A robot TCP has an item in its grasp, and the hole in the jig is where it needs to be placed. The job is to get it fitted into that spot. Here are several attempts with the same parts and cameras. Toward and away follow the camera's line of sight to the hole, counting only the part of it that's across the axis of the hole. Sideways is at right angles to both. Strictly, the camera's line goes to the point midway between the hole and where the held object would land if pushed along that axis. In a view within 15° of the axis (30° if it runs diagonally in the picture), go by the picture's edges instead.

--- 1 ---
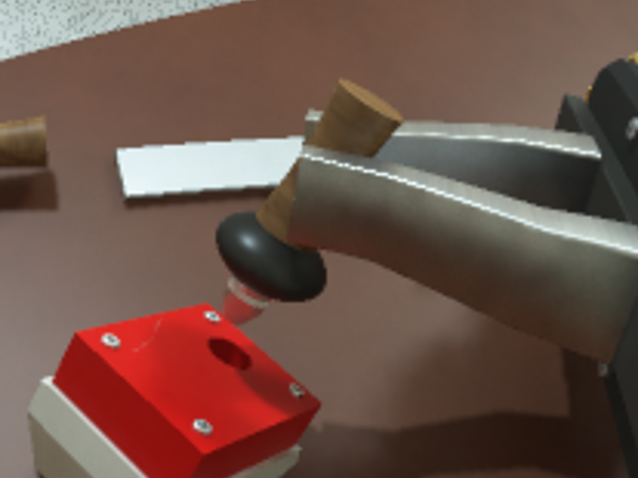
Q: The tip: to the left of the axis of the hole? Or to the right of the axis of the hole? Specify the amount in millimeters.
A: 3.7 mm left

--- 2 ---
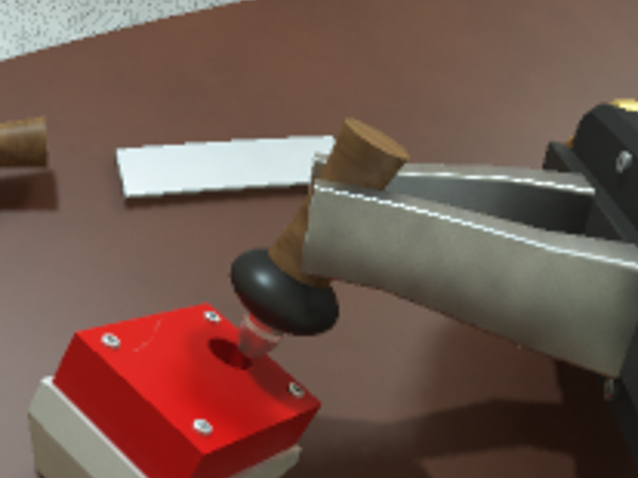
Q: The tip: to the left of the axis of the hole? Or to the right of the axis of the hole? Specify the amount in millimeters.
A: 3.5 mm right
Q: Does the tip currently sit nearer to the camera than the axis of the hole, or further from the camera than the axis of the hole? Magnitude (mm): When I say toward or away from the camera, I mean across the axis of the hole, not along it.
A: 3.6 mm further

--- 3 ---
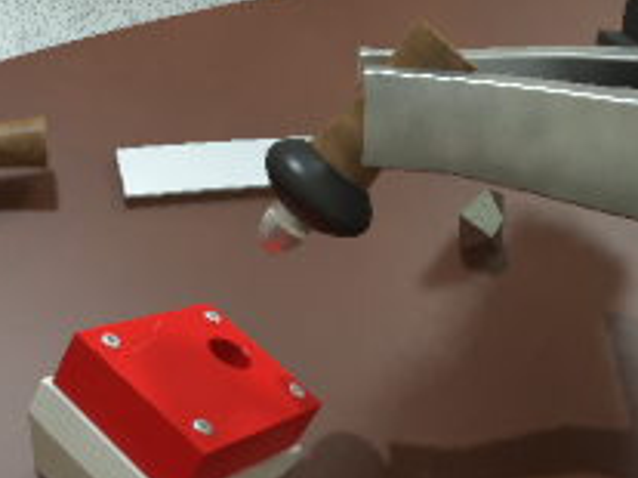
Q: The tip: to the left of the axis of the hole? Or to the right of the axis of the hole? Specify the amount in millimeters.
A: 4.9 mm left

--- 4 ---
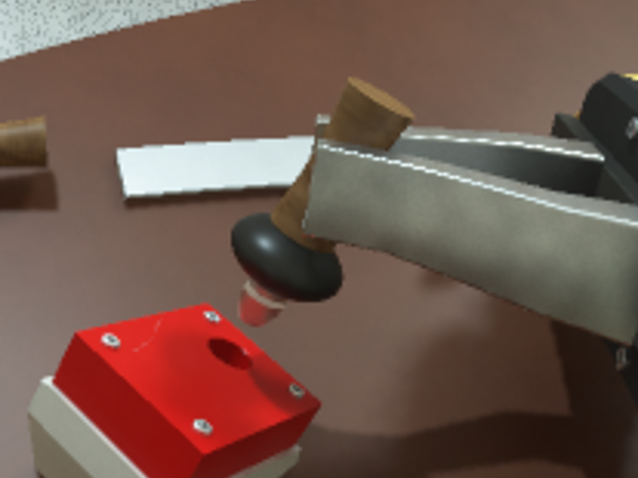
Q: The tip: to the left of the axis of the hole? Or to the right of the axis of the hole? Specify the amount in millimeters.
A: 0.0 mm
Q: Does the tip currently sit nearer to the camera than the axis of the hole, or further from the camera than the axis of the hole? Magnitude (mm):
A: 0.0 mm

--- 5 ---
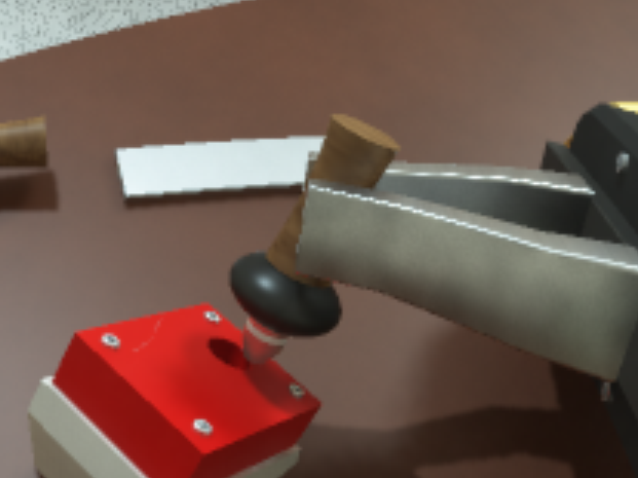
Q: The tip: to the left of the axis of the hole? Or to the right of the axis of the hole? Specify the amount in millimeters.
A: 5.1 mm right

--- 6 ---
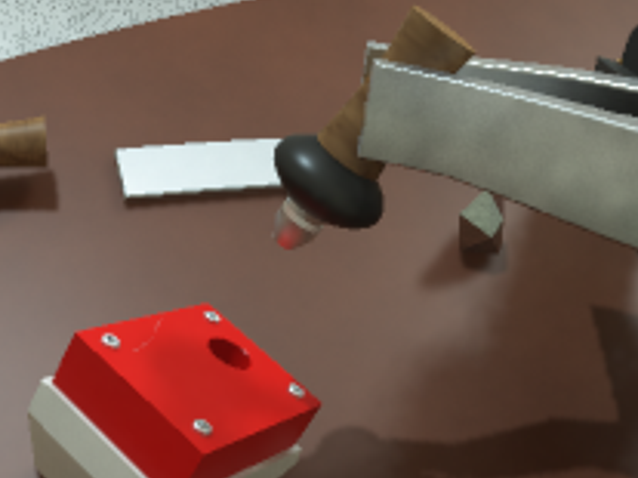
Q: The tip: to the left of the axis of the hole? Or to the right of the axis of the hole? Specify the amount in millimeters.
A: 2.4 mm left
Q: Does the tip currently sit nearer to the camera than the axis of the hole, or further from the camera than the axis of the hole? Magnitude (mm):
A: 2.2 mm further
